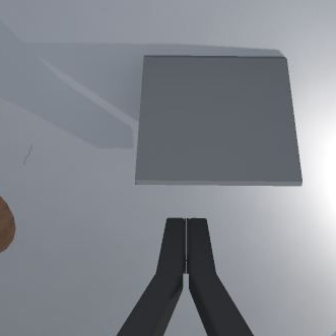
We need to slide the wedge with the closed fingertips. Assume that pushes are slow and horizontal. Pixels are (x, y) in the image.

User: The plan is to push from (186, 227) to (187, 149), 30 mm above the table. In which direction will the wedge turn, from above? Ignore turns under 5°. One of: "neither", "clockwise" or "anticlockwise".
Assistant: clockwise
